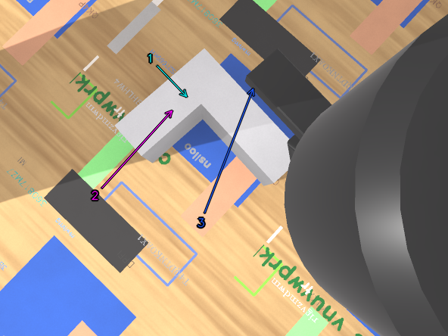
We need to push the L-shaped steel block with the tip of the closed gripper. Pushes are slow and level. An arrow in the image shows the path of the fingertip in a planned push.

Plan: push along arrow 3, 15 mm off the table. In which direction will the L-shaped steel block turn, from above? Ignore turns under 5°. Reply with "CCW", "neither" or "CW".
CCW
